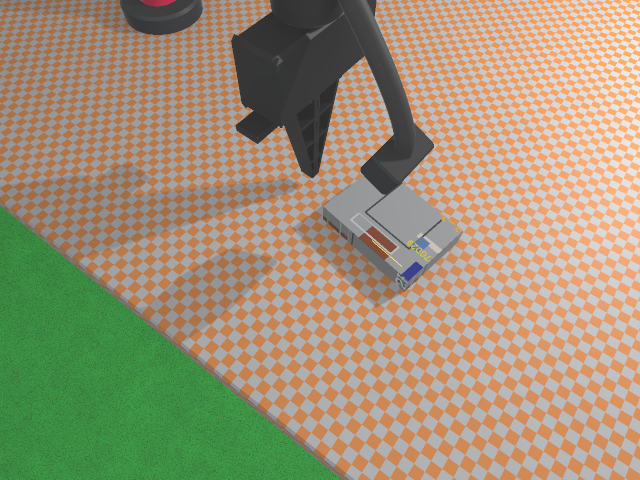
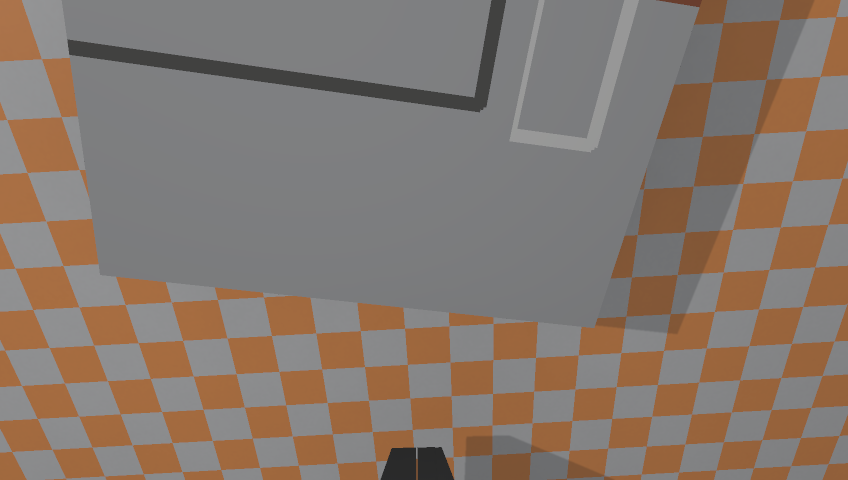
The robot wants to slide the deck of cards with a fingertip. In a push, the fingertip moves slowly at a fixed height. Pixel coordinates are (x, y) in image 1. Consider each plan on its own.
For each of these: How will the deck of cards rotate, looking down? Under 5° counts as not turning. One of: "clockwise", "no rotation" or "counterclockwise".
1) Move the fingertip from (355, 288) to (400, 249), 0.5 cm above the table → counterclockwise
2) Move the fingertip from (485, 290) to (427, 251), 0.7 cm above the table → no rotation
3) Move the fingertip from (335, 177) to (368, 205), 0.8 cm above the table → no rotation
